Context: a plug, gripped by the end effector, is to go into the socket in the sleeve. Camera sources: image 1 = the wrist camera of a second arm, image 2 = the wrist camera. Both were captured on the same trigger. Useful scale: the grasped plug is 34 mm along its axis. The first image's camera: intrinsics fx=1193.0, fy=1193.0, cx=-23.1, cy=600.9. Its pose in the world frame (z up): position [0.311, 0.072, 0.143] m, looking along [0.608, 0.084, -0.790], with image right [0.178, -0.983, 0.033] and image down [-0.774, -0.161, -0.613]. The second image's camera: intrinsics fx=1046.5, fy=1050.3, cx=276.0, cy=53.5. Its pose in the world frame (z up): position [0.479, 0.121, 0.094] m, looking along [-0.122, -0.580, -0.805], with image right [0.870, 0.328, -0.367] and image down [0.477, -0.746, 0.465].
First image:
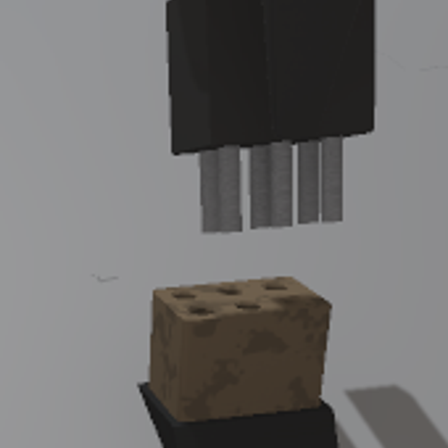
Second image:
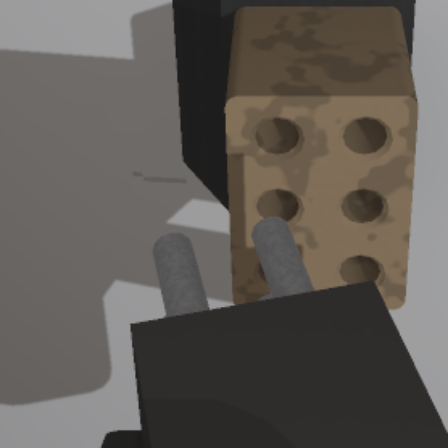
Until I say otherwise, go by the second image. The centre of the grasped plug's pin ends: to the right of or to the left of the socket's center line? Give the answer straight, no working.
left

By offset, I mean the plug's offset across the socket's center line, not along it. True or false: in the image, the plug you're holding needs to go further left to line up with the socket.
False

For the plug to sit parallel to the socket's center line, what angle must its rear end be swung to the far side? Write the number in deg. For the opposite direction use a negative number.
1

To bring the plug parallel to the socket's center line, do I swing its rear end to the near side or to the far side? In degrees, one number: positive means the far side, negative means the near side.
1

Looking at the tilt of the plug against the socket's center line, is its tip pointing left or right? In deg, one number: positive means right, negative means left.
-15

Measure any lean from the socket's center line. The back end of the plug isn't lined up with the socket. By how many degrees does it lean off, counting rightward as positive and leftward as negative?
+15°

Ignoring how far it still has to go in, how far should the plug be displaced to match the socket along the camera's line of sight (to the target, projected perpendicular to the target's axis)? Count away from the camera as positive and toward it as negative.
-0.9 mm

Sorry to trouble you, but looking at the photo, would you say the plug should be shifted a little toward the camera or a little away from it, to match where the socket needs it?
toward
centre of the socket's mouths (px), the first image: (240, 297)
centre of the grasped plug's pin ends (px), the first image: (271, 227)
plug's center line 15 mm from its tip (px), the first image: (269, 123)
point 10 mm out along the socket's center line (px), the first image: (245, 236)
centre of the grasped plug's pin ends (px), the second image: (225, 315)
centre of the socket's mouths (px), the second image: (320, 209)
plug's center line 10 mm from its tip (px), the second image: (251, 406)
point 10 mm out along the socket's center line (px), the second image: (322, 282)
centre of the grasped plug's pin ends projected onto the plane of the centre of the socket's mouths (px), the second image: (233, 215)
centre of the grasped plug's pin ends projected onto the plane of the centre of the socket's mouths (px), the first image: (263, 312)

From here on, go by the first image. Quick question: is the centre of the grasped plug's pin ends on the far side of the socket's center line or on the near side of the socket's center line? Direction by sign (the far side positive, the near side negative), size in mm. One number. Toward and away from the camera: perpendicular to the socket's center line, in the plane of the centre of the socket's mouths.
-7.3

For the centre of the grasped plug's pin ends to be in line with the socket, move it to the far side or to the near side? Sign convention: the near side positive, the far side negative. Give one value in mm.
-7.3

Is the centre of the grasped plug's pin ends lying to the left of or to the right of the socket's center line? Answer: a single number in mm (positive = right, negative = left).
3.9

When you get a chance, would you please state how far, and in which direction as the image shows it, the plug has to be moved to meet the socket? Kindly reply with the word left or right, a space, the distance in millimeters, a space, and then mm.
left 3.9 mm
